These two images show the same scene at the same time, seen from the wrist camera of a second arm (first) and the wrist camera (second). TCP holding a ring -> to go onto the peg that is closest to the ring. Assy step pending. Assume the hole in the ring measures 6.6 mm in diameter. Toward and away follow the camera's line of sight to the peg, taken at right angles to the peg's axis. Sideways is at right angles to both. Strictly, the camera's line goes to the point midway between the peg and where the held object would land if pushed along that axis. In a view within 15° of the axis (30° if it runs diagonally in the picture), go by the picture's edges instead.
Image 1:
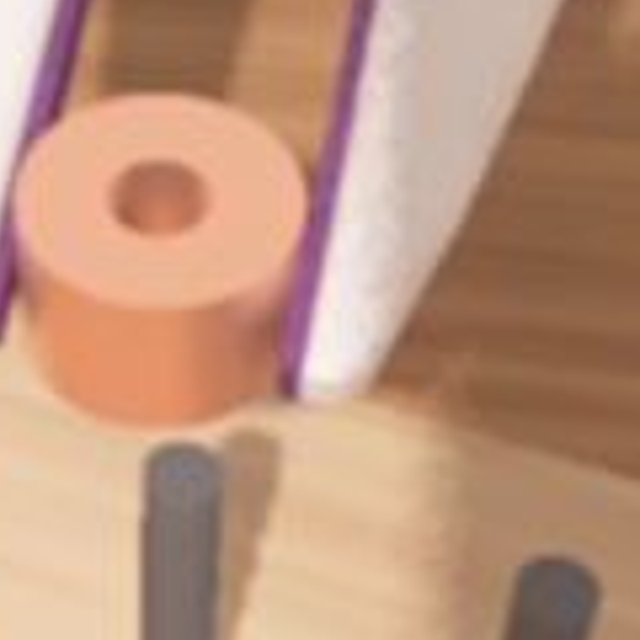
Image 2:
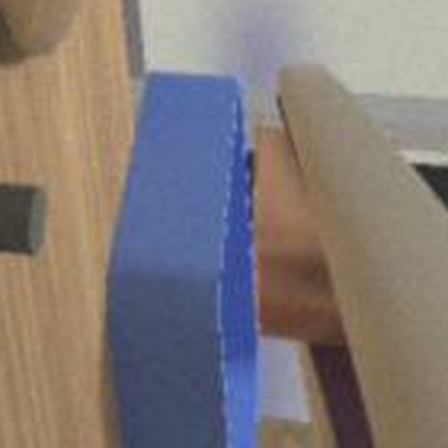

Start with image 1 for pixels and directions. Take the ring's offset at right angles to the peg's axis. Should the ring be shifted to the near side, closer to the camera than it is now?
No
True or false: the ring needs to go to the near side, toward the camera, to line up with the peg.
False
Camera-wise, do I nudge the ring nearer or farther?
farther
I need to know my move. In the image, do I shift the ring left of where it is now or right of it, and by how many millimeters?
Right of it, 2.0 mm
